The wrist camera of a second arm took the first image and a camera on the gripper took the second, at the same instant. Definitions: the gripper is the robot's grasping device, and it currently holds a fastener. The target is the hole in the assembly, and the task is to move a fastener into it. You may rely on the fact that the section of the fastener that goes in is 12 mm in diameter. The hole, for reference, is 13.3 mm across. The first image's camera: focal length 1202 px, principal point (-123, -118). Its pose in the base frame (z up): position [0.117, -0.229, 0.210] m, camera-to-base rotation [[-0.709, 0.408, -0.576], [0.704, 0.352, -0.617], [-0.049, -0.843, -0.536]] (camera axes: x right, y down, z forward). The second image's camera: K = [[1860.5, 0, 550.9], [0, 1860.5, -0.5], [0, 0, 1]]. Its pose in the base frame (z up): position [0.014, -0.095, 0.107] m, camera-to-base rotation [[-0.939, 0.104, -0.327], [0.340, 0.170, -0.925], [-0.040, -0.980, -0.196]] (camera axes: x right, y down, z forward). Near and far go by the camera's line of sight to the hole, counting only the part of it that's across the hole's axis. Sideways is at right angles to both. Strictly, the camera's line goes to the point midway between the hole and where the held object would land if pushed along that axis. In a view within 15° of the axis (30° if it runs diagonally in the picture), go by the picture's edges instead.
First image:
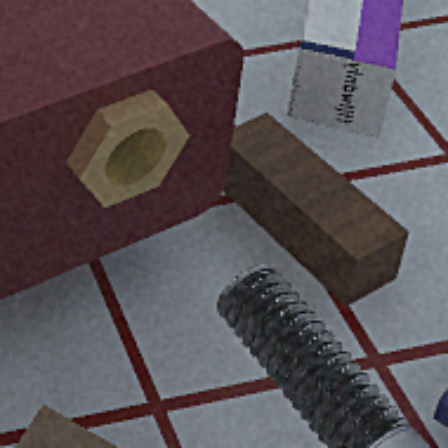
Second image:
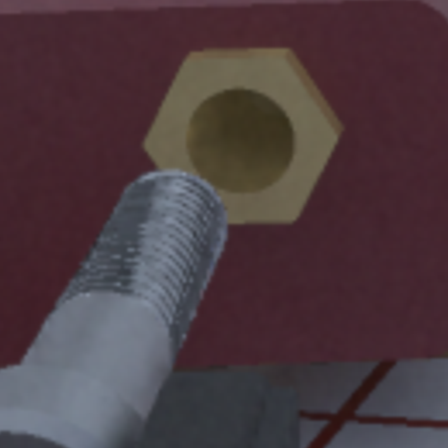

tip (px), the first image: (245, 288)
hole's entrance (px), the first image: (135, 157)
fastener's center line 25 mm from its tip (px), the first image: (355, 421)
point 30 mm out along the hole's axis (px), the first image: (242, 276)
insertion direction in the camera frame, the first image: [-0.41, -0.47, 0.78]
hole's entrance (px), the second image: (240, 141)
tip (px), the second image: (173, 220)
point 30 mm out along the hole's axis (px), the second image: (190, 218)
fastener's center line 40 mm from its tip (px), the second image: (79, 403)
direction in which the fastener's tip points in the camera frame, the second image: [0.00, -0.27, 0.96]
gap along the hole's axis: 32.3 mm
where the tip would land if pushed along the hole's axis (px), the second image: (229, 137)
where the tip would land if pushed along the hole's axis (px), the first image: (129, 157)
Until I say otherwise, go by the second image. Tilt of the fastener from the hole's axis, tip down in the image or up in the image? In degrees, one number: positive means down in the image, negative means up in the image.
-4
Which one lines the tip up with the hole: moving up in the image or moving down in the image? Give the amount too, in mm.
down, 0.5 mm
